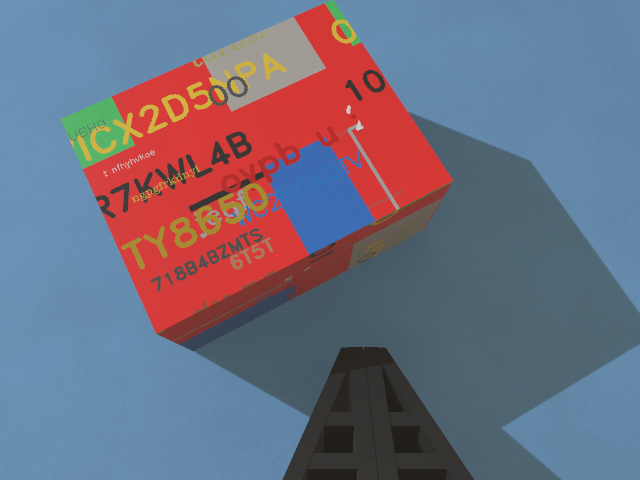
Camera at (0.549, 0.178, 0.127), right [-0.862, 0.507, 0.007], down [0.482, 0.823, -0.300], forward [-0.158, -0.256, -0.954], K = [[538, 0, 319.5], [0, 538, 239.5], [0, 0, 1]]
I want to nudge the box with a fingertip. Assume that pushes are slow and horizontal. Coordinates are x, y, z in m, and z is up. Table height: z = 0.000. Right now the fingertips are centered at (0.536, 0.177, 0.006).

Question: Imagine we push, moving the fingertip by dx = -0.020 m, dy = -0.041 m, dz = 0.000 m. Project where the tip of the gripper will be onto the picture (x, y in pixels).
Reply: (344, 182)

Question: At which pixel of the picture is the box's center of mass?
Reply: (261, 180)

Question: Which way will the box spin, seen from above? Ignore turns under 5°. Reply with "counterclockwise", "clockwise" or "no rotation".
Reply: counterclockwise

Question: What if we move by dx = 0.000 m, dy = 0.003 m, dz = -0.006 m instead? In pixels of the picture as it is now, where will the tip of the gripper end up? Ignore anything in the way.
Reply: (367, 387)
